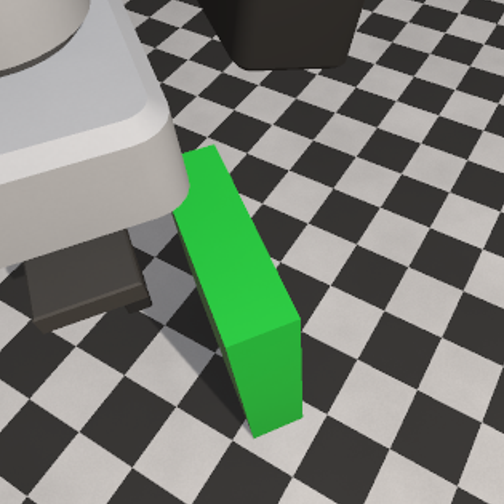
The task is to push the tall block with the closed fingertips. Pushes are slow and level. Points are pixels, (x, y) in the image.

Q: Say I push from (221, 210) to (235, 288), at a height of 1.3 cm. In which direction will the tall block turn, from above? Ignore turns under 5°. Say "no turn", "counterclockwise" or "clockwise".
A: no turn
